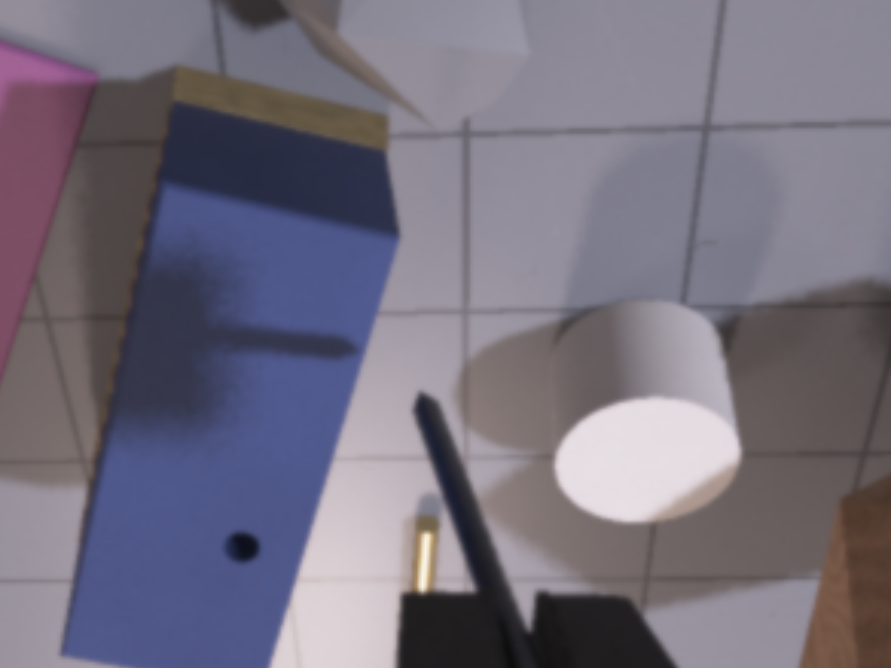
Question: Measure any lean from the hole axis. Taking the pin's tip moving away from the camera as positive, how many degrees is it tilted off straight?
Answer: 4°
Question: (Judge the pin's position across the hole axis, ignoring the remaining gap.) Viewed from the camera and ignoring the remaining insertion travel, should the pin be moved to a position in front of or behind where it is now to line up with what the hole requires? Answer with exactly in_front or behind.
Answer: behind
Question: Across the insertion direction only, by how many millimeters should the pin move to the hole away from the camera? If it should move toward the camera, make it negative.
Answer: +26.8 mm
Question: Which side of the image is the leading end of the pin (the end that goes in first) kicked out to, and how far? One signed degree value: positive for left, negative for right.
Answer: 4°
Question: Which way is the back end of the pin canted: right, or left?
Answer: It's canted right.
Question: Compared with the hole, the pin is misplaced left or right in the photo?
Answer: Right
